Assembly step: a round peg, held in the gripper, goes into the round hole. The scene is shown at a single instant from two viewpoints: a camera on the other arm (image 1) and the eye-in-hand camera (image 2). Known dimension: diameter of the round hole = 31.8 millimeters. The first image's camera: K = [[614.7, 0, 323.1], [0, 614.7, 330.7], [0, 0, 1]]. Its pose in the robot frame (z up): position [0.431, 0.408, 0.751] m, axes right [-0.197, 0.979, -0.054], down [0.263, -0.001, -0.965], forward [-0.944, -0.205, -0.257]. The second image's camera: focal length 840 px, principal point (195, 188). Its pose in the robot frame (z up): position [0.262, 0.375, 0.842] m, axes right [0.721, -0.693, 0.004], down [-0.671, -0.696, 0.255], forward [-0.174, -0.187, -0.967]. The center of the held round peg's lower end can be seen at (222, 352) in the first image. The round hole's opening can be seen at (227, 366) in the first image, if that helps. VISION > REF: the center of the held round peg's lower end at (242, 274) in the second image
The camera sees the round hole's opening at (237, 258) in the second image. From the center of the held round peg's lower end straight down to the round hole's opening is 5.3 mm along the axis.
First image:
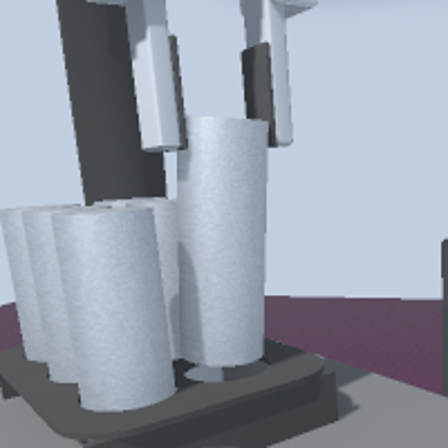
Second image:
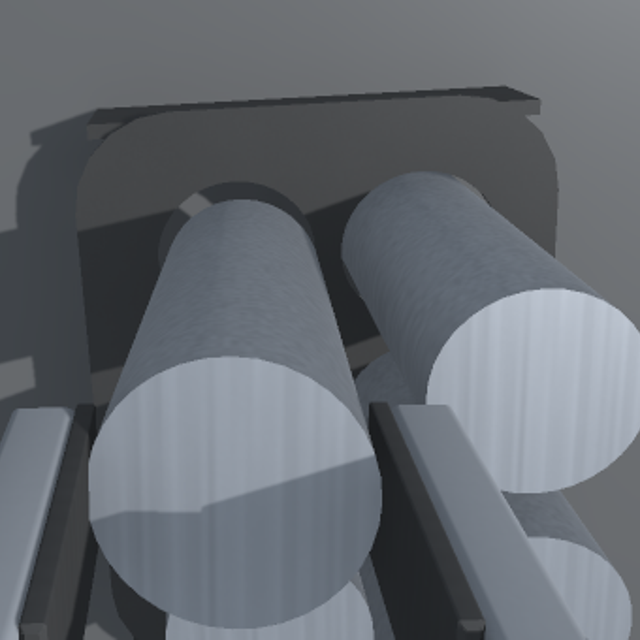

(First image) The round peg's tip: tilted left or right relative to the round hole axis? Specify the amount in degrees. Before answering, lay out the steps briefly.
Tip at (222, 352)
50 mm back along its center line: (222, 213)
If it were straight, that would be at (208, 212)
The difference has a component of 14.3 px right
At about 2.96 px/mm, that's 14.3 / 2.96 = 4.8 mm
Its tail end leans asin(4.8 / 50) = 6° that way, so its tip points left
Final answer: left, 6 deg

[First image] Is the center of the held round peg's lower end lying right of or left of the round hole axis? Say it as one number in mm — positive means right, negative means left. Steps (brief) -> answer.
Tip at (222, 352), round hole at (227, 366)
Gap along the axis ≈ 5.3 mm
Pushed straight in, it lands at (223, 366)
Its miss has a component of 3.4 px left
Scale that way ≈ 2.78 px/mm
Offset = 3.4 / 2.78 = 1.2 mm
Final answer: -1.2

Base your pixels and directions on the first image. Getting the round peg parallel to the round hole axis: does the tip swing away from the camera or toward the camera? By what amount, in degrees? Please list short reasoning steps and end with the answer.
If it were straight, the round peg would be seen about 74° from end-on
It's seen about 71° from end-on
Its tail end leans 74 - 71 = 3° toward the camera, so its tip points away from the camera
Final answer: toward, 3 deg
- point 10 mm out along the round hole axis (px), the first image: (224, 340)
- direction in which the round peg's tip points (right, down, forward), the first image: [-0.05, 0.96, 0.28]
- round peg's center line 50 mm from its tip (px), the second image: (237, 376)
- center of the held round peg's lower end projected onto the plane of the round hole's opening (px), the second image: (240, 265)

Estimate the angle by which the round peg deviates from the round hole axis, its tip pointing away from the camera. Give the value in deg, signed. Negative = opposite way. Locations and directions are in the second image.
5
